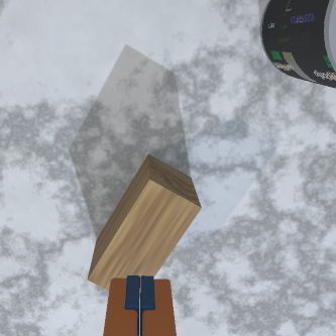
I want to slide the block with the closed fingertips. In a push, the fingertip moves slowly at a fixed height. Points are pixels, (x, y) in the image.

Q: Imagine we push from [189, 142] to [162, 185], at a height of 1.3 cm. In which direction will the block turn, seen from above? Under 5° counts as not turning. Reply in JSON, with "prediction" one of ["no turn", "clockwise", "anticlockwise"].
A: {"prediction": "no turn"}
